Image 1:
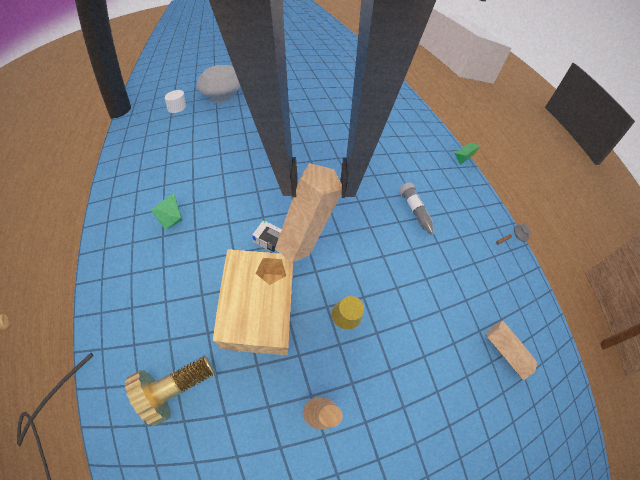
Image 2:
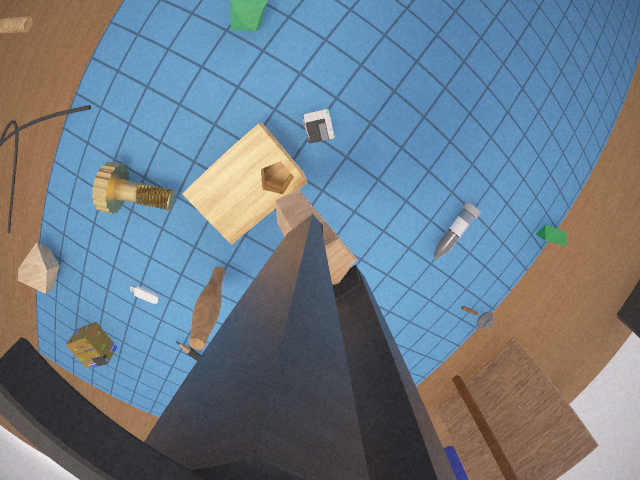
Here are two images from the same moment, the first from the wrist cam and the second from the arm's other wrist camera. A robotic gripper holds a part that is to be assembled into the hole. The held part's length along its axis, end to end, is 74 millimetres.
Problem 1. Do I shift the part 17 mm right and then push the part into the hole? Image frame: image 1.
No. That move goes the wrong way. Swing the part's tail end 12 deg left and 6 deg closer to the camera, pivoting on its leading end. Move the part 17 mm left. Then guide it straight in.

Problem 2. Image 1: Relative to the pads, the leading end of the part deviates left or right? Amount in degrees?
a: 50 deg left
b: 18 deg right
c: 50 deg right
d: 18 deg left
d
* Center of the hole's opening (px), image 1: (271,270)
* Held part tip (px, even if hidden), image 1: (292,248)
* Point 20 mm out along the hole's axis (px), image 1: (270,259)
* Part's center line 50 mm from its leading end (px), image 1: (311,204)
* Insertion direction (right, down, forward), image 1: [-0.13, 0.52, 0.84]
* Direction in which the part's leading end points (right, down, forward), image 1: [-0.32, 0.59, 0.74]
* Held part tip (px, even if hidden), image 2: (292,208)
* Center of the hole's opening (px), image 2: (276,178)
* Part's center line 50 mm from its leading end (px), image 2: (315,242)
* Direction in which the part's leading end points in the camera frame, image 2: [-0.33, -0.47, 0.82]
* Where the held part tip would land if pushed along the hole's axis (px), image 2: (290,192)
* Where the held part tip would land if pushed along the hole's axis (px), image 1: (290,270)
